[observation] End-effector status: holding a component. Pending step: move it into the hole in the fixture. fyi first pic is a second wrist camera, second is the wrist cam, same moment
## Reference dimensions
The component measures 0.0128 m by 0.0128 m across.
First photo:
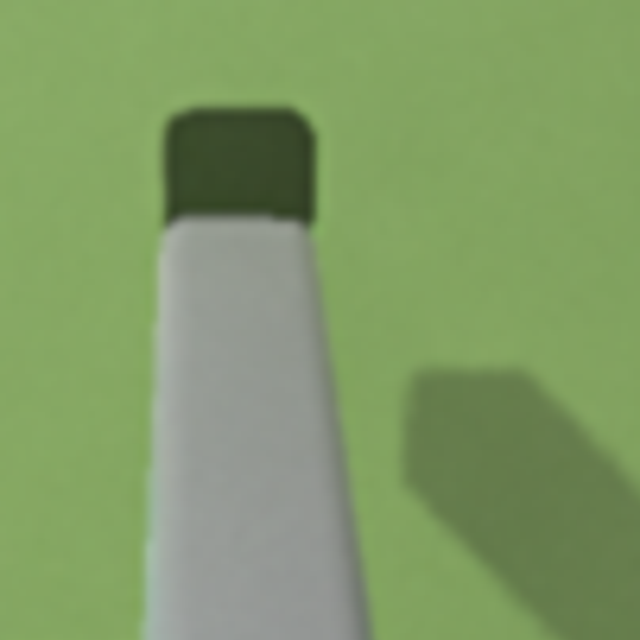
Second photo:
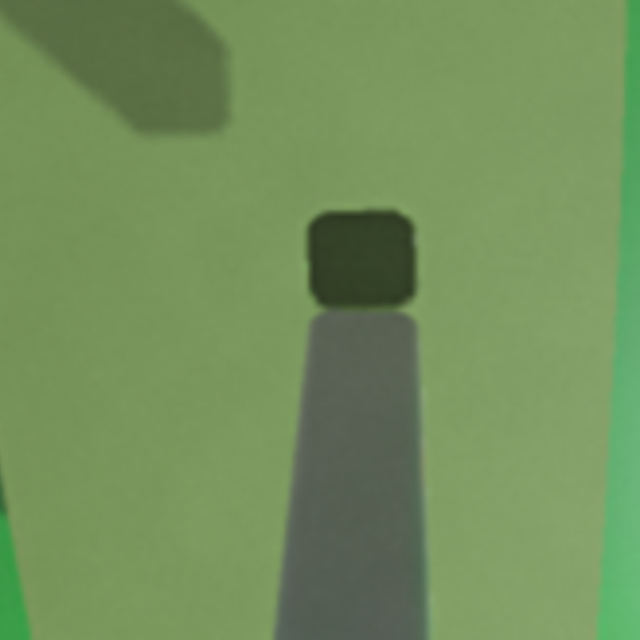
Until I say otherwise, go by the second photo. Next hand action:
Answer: Twist the component 2° counterclockwise, as seen from its back end. Then push it straight in.
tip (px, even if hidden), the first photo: (237, 291)
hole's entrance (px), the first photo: (240, 182)
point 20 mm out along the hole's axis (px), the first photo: (238, 250)
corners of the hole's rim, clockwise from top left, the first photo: (162, 109), (316, 108), (316, 254), (165, 255)
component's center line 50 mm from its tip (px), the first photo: (249, 549)
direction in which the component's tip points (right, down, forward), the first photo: [-0.03, -0.32, 0.95]
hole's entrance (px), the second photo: (361, 261)
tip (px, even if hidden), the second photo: (363, 359)
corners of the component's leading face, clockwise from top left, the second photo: (312, 313), (414, 315), (412, 404), (313, 403)
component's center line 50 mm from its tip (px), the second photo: (354, 607)
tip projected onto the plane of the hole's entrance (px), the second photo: (361, 263)
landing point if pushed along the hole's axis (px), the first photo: (240, 180)

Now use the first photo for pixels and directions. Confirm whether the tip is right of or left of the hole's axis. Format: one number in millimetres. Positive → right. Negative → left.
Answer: 0.0

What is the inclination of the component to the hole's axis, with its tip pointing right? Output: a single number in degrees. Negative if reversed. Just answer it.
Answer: -1

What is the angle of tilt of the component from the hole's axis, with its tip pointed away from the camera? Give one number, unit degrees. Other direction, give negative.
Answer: 1
